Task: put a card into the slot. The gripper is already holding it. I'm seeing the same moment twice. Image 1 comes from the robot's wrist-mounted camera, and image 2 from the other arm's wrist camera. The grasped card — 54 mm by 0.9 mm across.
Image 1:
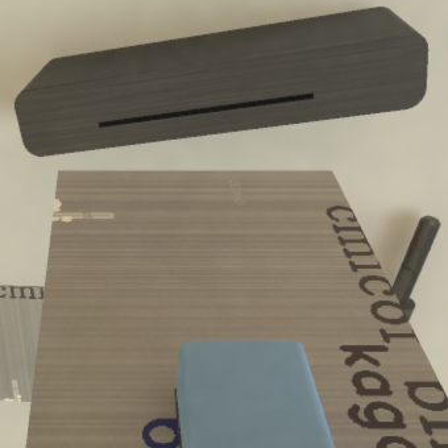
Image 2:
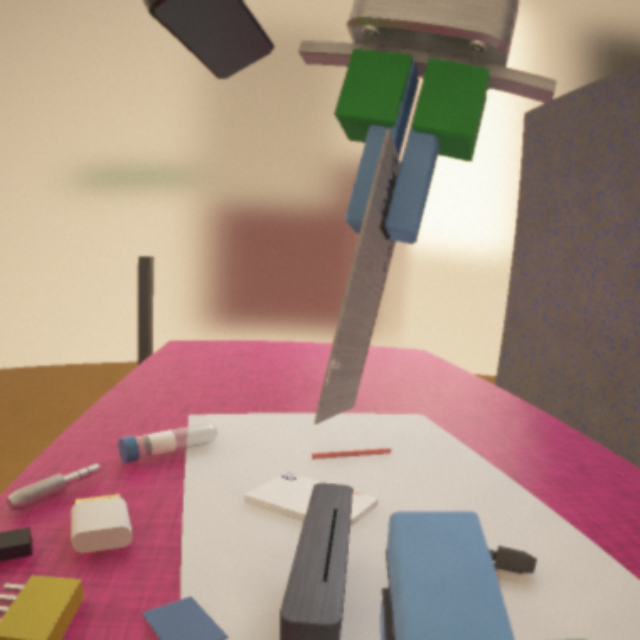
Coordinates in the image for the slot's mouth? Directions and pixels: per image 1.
(202, 110)
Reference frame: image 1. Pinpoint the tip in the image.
(194, 172)
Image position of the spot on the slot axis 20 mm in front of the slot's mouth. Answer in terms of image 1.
(200, 135)
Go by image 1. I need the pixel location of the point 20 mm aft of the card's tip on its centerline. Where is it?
(205, 227)
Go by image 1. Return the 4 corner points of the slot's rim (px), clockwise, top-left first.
(101, 121), (309, 93), (310, 99), (102, 127)
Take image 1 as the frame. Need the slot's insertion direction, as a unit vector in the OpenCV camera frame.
[0.14, -0.52, 0.84]
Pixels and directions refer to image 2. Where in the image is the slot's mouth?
(331, 540)
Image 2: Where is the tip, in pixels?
(337, 414)
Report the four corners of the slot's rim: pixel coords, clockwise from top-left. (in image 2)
(333, 509), (337, 509), (327, 580), (322, 580)
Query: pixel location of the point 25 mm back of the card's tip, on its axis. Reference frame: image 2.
(355, 339)
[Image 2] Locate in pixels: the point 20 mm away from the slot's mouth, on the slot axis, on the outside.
(335, 489)
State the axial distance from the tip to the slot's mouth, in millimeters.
46.7
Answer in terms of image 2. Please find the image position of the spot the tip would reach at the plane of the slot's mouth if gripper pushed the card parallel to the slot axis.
(327, 540)
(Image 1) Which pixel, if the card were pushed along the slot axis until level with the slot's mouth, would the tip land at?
(201, 106)
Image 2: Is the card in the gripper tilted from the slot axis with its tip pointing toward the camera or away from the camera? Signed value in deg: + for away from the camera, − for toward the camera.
-6
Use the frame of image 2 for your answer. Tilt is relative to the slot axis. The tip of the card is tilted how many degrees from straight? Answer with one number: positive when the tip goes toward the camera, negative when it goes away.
+6°
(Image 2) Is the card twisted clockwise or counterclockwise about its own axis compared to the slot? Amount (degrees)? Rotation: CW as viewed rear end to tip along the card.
11° clockwise
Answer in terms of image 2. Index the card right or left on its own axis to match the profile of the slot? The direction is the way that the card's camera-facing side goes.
right
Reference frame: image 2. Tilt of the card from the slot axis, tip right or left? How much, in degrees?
9° left
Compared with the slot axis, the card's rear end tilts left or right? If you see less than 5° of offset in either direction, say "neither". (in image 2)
right
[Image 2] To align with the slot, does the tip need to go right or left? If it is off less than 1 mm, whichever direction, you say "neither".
right
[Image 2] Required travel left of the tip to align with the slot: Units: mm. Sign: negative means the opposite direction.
-1.3
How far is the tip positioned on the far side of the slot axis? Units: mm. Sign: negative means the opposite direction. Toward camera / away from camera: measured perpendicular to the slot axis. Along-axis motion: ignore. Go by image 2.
-0.3
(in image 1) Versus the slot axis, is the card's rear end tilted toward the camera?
no
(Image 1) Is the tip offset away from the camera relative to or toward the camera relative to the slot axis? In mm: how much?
1.2 mm toward
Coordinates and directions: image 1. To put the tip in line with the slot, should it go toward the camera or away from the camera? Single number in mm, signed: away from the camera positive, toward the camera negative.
1.2
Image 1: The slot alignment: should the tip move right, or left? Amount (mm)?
0.6 mm right
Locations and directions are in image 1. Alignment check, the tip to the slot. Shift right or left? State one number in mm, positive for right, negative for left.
0.6
